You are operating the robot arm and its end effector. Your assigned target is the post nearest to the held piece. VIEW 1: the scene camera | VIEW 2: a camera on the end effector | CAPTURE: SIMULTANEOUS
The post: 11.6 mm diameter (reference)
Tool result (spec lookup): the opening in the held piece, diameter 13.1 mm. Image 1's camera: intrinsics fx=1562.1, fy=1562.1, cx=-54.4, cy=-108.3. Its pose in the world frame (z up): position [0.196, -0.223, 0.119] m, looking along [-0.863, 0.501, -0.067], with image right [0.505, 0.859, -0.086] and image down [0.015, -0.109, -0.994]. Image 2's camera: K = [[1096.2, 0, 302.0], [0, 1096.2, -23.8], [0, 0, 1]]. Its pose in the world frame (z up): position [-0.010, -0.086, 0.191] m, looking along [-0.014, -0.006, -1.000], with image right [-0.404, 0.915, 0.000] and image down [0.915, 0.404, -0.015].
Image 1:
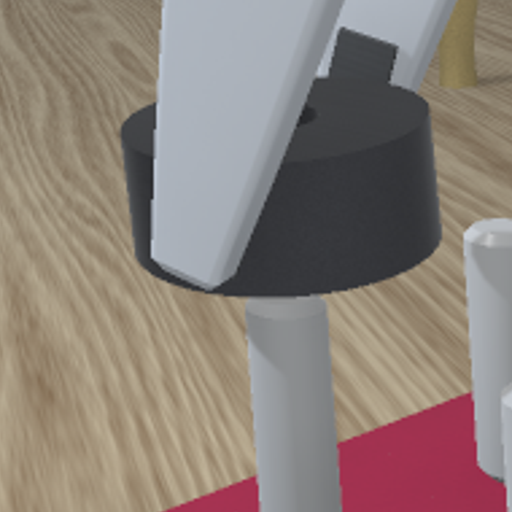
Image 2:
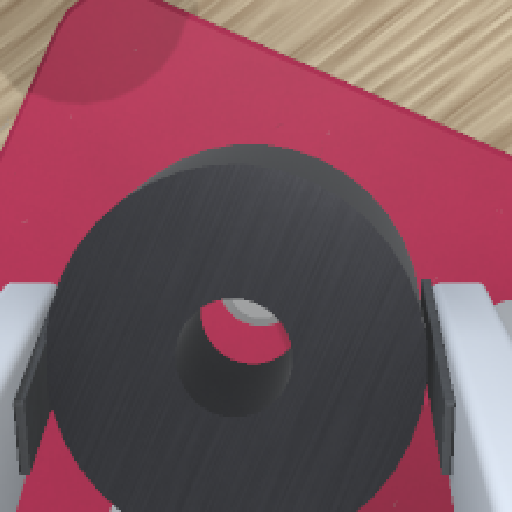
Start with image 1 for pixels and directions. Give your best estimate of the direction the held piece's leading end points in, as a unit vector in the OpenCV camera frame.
[0.13, 0.98, 0.12]
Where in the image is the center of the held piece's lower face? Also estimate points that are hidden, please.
[285, 239]
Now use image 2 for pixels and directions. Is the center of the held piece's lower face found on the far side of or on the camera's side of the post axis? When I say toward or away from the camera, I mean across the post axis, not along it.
far side
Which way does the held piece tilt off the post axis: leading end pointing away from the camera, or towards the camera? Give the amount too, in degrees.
0.0°
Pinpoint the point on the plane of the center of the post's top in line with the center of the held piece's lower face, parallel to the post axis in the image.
[254, 294]
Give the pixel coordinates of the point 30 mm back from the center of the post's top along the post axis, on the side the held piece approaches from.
[250, 361]
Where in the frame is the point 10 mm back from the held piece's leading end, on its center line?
[242, 336]
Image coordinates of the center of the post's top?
[260, 286]
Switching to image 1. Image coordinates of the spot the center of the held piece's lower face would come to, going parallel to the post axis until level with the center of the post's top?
[289, 297]
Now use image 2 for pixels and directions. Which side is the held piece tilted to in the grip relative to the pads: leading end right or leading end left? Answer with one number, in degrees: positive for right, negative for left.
3.8
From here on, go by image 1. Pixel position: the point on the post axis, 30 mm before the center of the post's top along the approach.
[269, 88]
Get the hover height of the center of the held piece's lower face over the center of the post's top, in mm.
8
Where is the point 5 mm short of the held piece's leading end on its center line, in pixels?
[281, 205]
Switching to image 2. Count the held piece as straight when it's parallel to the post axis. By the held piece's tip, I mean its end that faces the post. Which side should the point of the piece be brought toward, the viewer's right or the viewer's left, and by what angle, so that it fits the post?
The viewer's left, 3.8°
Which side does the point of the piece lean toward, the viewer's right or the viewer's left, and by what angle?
The viewer's right, 3.8°
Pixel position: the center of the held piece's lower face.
[251, 312]
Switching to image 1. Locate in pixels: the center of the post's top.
[284, 294]
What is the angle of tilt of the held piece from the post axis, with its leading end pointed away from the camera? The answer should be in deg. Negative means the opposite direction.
3.2
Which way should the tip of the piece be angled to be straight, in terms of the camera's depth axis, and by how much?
Toward the camera, 3.2°
